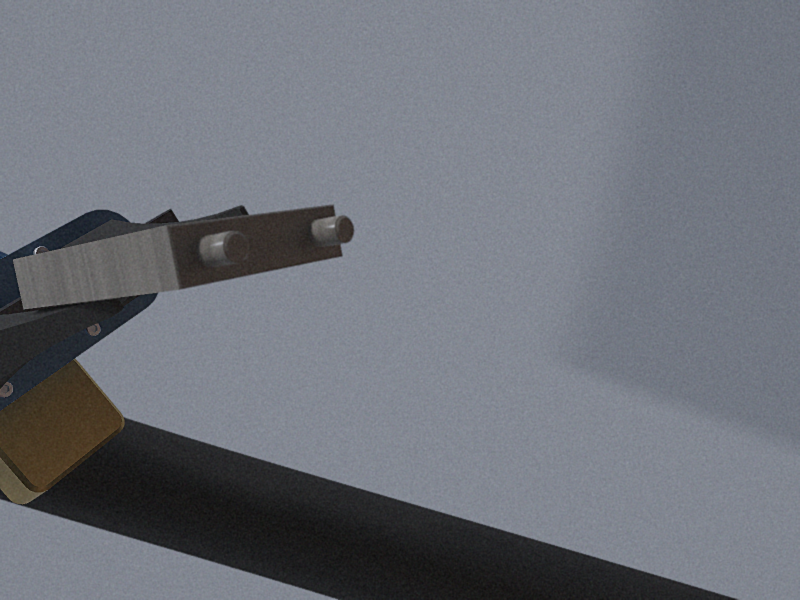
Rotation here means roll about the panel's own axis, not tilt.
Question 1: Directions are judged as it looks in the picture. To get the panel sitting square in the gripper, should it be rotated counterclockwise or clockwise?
Counterclockwise

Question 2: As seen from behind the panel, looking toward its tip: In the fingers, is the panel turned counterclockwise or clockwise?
Counterclockwise
